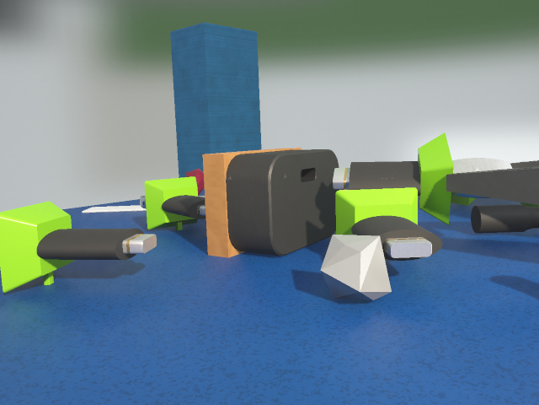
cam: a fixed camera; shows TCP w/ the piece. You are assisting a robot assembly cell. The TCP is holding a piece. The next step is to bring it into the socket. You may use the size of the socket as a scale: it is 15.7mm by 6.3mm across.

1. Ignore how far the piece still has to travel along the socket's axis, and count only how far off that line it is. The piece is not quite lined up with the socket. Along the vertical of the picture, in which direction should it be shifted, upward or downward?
Upward
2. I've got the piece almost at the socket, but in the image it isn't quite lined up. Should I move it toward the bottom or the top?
top
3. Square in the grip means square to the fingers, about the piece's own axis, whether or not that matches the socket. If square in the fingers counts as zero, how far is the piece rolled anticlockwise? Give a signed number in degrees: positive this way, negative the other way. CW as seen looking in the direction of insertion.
23
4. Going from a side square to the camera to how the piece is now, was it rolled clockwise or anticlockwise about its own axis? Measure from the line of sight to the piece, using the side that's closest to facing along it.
Anticlockwise
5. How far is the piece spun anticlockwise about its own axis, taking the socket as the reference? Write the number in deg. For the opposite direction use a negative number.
23
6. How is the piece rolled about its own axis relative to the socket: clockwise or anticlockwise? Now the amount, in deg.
Anticlockwise, 23°
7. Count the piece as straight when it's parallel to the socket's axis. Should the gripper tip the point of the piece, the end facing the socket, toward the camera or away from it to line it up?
Away from it
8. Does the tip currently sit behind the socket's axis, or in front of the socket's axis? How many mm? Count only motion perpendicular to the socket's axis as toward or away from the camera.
Behind, 0.7 mm
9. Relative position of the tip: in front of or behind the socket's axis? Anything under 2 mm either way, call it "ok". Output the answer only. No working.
ok
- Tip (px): [333, 178]
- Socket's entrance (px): [308, 175]
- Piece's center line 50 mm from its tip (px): [440, 177]
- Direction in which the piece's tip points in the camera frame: [-0.98, 0.00, 0.22]
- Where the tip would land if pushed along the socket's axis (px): [309, 178]
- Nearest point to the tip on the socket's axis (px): [333, 175]
